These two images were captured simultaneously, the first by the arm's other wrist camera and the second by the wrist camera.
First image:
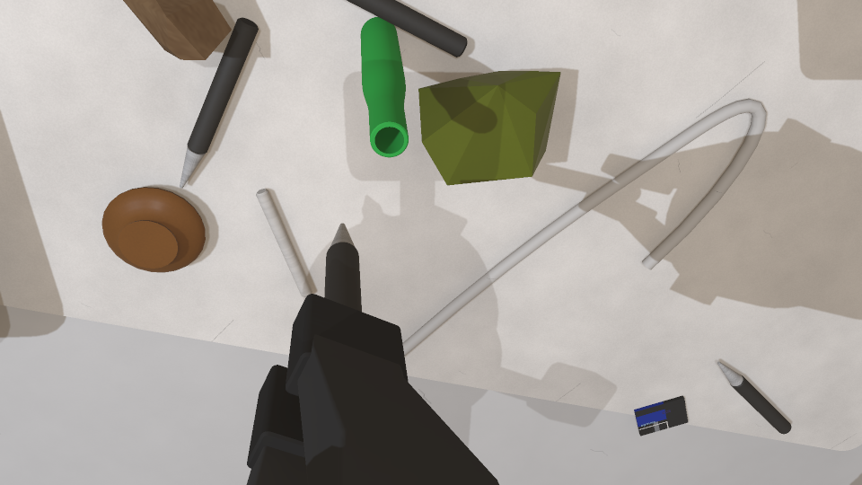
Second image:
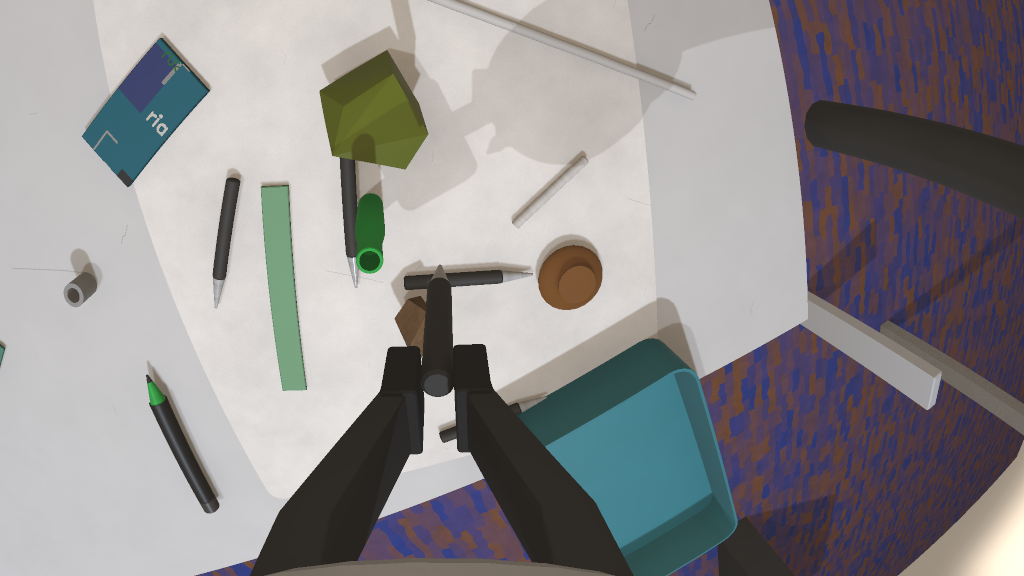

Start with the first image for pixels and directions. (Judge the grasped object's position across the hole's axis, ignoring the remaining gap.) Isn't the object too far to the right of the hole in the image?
No

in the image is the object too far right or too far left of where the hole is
too far left

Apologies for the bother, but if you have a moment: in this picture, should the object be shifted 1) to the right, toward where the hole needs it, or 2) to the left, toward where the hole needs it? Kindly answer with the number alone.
1

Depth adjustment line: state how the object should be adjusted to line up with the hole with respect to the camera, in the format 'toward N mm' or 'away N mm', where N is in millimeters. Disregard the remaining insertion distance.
toward 25 mm

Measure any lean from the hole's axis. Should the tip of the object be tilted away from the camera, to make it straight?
No

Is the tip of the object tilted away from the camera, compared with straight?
Yes
